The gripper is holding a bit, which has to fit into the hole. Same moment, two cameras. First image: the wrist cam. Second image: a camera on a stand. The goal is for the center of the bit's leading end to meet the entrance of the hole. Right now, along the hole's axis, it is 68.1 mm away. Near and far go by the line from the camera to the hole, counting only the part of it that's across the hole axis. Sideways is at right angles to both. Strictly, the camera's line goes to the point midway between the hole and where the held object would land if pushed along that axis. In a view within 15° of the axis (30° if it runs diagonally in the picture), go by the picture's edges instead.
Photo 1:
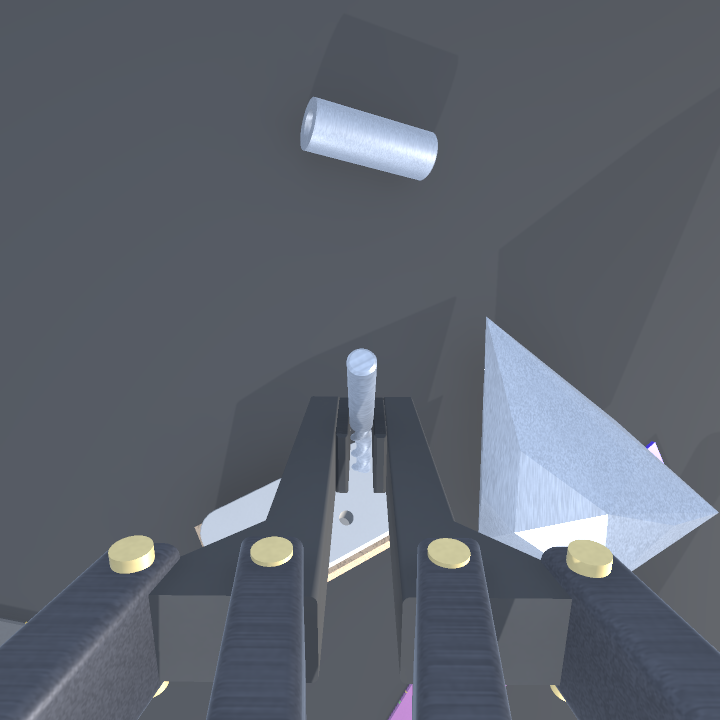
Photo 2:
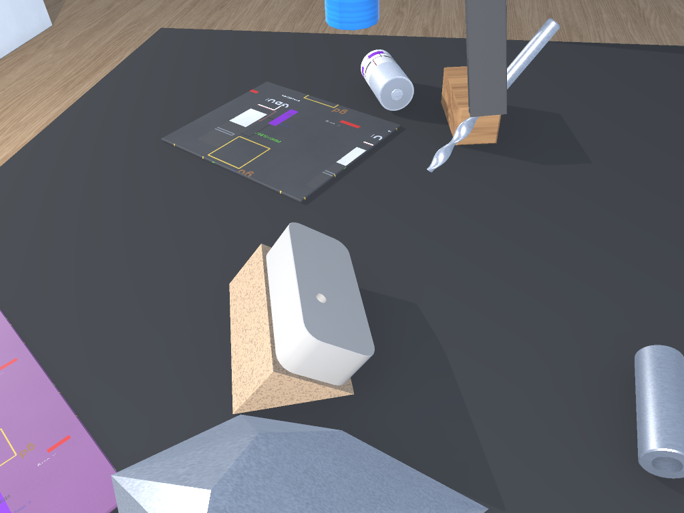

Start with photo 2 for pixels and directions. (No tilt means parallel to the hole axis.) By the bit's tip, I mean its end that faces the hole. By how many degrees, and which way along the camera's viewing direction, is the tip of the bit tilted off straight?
7° toward the camera
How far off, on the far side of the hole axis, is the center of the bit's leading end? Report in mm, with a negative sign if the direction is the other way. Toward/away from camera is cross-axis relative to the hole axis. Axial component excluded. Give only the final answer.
2.8
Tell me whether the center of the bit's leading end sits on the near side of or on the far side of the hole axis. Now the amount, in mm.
Far side, 2.8 mm
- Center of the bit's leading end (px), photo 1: (361,468)
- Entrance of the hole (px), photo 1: (346,517)
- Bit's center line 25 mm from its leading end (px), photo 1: (361,435)
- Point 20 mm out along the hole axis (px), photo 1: (352,507)
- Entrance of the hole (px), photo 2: (321,298)
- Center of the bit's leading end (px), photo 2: (429,170)
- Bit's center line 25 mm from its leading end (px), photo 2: (478,112)
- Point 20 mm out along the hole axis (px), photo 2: (349,264)
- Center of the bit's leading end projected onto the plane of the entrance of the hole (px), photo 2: (323,295)
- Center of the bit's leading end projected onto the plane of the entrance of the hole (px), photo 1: (338,517)
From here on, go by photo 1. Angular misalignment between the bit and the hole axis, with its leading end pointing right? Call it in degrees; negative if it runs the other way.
7
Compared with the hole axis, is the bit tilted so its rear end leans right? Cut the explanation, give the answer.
No
